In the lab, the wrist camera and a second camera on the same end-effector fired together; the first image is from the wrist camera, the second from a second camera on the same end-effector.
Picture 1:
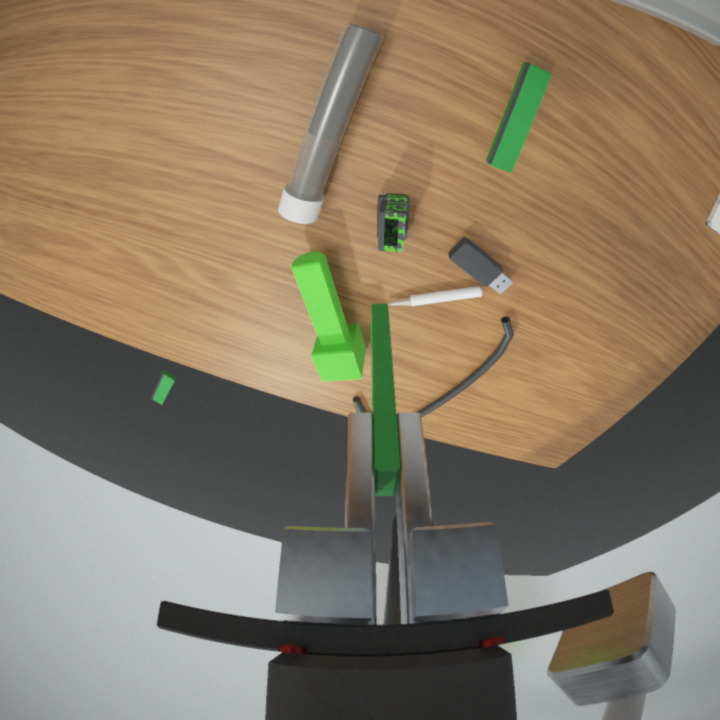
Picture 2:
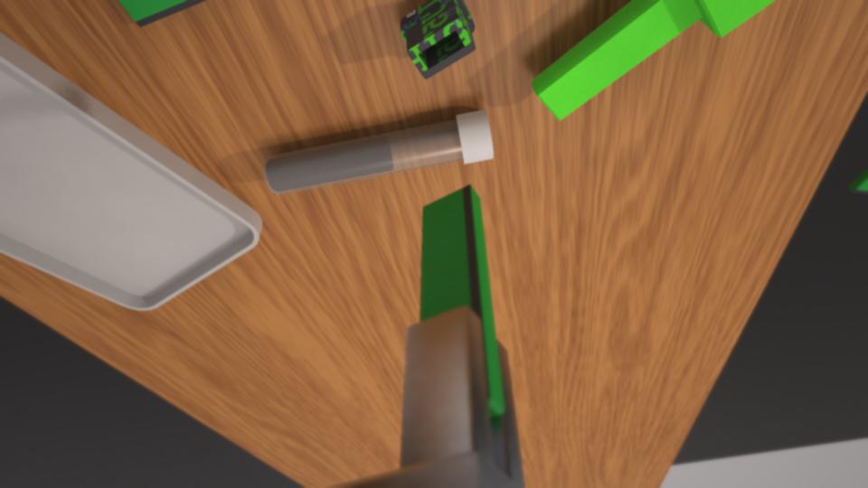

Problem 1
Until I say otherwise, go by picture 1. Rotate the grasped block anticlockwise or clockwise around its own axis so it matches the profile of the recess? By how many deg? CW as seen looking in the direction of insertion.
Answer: 0°
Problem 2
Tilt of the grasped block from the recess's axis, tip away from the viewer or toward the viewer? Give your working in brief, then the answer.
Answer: Tip at (379, 319)
50 mm back along its center line: (384, 444)
If it were straight, that would be at (363, 446)
The difference has a component of 2.8 px toward the viewer
At about 2.06 px/mm, that's 2.8 / 2.06 = 1.4 mm
Its rear end leans asin(1.4 / 50) = 2° that way, so its tip points away from the viewer
Answer: Away
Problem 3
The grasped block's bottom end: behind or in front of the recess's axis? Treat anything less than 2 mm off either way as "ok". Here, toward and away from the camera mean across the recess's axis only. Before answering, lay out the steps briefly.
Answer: Picture 1: tip at (379, 319), recess at (391, 232)
Picture 2: tip at (451, 200), recess at (441, 50)
Let g be the gap along the axis, d the offset away from picture 1's camera, and s the offset to the right in picture 1
s ≈ -0.8 mm
In picture 1 it looks 29.9 mm out along the axis: 0.43 g + 0.9 d = 29.9
In picture 2 it looks 37.0 mm out along the axis: 0.44 g - 0.26 d - 0.86 s = 37.0
Solving: g = 79.7 mm, d = -4.8 mm
Answer: In front
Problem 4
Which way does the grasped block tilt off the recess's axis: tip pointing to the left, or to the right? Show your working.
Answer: Tip at (379, 319)
50 mm back along its center line: (384, 444)
If it were straight, that would be at (363, 446)
The difference has a component of 21.0 px to the right
At about 4.0 px/mm, that's 21.0 / 4.0 = 5.2 mm
Its rear end leans asin(5.2 / 50) = 6° that way, so its tip points to the left
Answer: Left
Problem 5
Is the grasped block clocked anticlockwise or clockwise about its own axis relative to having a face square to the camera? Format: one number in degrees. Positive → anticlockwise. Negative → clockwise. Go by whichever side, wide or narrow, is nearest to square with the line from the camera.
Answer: -4
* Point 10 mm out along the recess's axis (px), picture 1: (390, 241)
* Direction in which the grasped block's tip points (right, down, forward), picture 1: [0.00, -0.69, 0.73]
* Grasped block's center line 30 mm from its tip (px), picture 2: (454, 284)
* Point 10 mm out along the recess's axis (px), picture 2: (443, 63)
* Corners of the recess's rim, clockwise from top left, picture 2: (417, 54), (455, 30), (465, 46), (427, 69)
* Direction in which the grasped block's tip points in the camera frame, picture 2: [0.00, -0.69, 0.73]
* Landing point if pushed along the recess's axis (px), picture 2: (430, 58)
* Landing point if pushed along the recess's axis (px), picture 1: (390, 224)
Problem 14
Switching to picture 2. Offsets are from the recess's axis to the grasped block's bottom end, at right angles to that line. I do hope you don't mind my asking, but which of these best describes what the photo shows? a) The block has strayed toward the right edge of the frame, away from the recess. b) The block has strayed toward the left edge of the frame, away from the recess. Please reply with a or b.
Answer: b
